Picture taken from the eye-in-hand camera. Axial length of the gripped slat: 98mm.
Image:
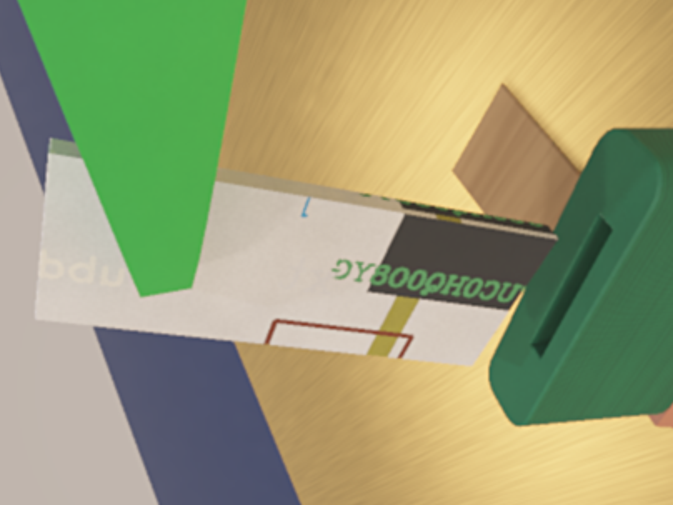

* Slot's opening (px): (567, 291)
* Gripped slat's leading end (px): (508, 300)
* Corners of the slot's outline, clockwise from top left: (598, 214), (611, 229), (539, 359), (530, 343)
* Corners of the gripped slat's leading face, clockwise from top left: (548, 225), (558, 239), (472, 366), (465, 351)
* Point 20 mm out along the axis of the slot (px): (483, 296)
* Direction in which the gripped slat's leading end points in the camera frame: [0.96, 0.08, 0.28]
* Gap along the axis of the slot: 0.0135 m
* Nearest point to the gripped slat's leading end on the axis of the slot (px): (511, 294)
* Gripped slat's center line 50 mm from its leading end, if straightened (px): (285, 312)
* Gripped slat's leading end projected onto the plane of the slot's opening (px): (563, 297)
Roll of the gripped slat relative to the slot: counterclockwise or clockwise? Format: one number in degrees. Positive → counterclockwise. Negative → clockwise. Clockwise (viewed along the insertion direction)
0.0
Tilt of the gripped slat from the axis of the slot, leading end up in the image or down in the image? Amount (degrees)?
Down, 9.4 degrees
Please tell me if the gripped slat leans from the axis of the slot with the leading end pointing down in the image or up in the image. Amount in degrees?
Down, 9.4 degrees
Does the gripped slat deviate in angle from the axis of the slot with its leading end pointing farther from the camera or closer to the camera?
Farther
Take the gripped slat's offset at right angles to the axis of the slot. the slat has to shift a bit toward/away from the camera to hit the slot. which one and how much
toward, 1.2 mm
